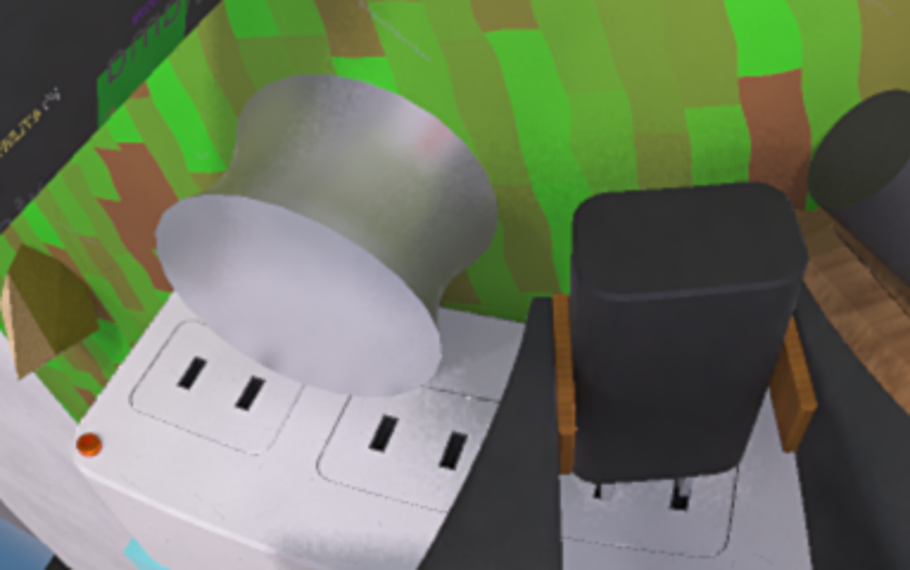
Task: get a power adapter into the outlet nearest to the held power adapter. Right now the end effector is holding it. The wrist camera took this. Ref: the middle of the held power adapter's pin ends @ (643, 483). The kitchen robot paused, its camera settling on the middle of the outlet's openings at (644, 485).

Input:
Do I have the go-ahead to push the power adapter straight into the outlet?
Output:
No. Twist the power adapter 15 deg clockwise, as seen from its tail end. Then guide it straight in.
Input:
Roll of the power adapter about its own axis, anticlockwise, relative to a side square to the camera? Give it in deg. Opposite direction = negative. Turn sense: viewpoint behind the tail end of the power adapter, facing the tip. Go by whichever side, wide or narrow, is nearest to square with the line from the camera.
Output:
15
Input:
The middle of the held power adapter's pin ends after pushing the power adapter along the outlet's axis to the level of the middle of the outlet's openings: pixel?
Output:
(643, 487)
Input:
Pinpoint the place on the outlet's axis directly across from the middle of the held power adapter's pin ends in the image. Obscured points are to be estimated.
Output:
(644, 481)
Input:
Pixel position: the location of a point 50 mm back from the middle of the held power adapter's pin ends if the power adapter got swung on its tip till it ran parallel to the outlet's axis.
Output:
(677, 312)
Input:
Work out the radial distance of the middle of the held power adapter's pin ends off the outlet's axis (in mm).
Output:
0.4 mm
